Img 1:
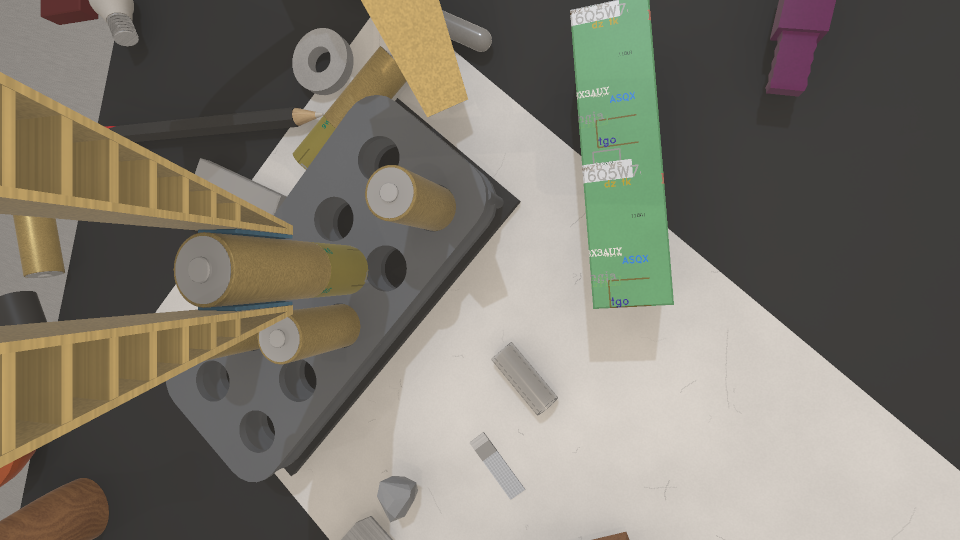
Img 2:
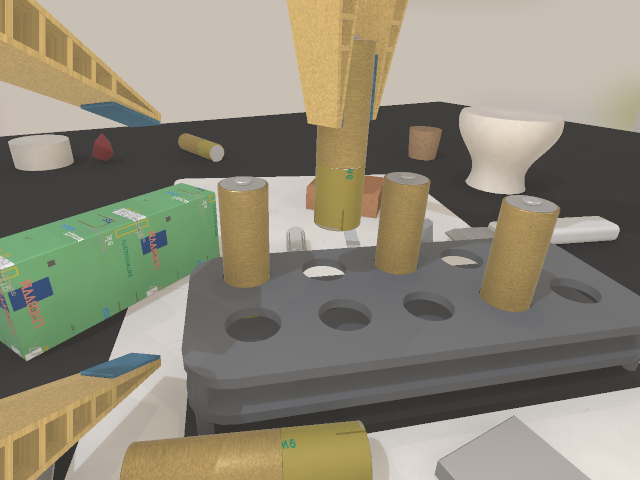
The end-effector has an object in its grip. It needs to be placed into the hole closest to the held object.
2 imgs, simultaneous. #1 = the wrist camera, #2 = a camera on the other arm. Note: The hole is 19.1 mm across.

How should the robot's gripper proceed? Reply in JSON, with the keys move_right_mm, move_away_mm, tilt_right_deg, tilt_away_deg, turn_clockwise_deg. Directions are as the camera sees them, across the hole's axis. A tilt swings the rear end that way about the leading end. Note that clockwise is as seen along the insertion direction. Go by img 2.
{"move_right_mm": -4.1, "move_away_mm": 2.0, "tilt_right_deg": 0, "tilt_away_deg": 0, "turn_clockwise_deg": 0}
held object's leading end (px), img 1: (346, 269)
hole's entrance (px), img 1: (385, 268)
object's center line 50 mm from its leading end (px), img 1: (247, 269)
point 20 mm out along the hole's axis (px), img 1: (361, 268)
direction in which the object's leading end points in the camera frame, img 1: [0.27, 0.00, 0.96]
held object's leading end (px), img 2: (336, 222)
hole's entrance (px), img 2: (324, 269)
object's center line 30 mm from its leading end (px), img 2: (341, 146)
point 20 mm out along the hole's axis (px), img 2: (326, 225)
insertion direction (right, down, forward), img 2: [-0.04, 0.90, 0.43]
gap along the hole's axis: 22.6 mm
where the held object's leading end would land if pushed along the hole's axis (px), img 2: (333, 272)
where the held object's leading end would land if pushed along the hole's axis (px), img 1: (375, 269)
